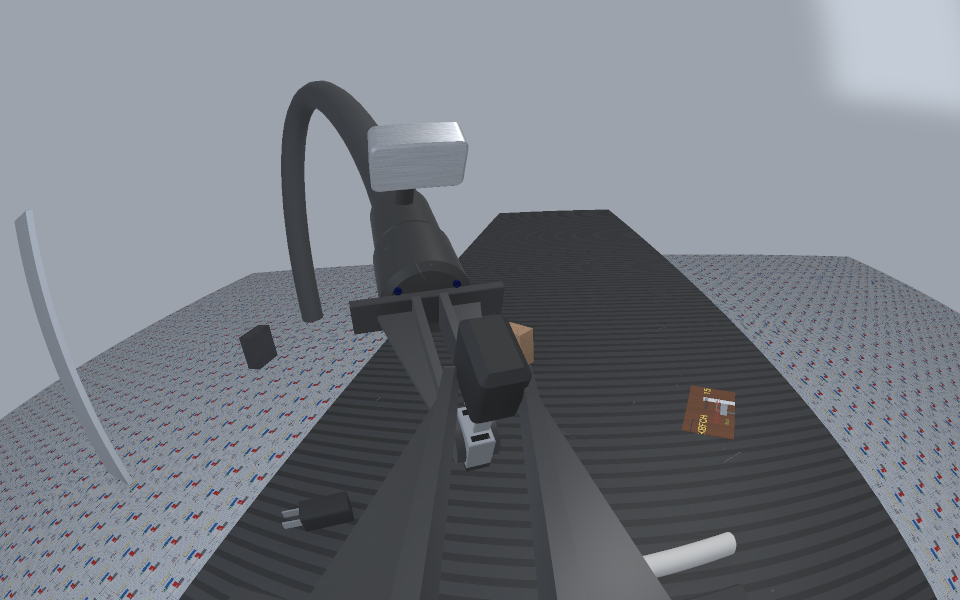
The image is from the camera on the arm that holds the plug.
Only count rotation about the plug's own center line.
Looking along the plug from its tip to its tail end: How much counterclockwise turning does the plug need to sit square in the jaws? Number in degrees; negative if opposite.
+17.5
